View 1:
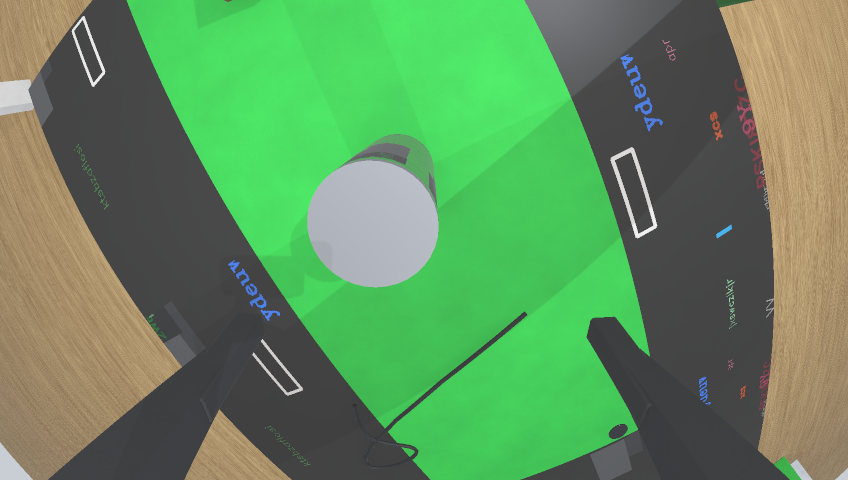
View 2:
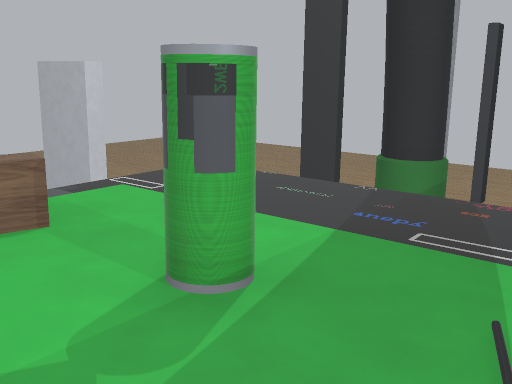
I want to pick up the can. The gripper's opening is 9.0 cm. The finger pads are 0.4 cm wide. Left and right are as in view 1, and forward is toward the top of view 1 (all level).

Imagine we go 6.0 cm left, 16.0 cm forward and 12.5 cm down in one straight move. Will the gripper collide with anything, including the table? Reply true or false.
false
